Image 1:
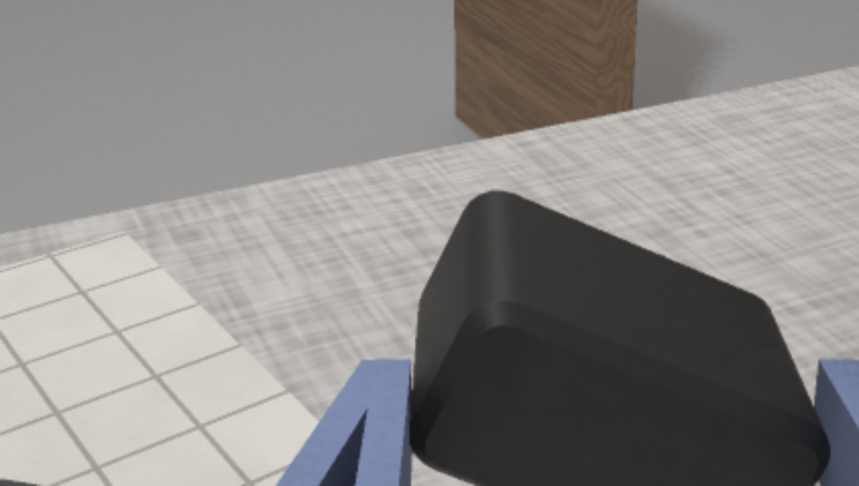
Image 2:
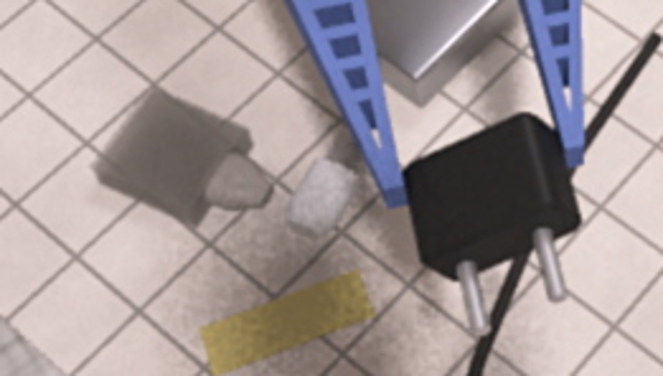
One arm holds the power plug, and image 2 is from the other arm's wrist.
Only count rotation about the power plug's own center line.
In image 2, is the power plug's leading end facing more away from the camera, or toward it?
toward

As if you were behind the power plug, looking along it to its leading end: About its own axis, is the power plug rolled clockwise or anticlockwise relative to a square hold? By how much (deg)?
clockwise, 24.5°
